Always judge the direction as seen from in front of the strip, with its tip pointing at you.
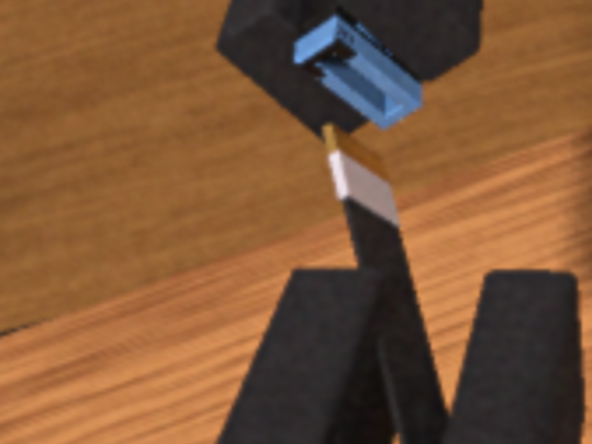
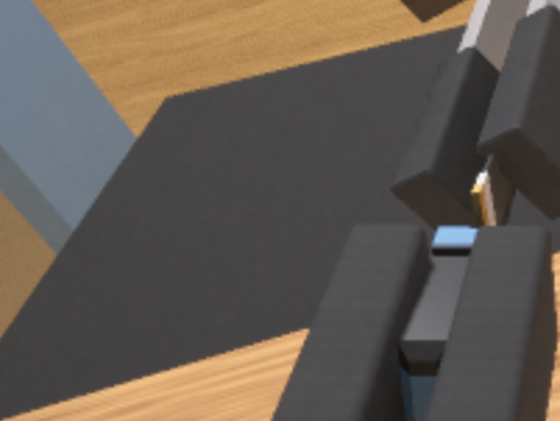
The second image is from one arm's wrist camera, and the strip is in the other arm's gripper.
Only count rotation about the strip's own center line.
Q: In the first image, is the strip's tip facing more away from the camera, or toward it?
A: away

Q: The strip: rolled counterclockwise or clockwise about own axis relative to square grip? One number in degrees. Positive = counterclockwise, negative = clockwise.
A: -22

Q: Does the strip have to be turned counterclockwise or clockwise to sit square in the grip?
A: counterclockwise
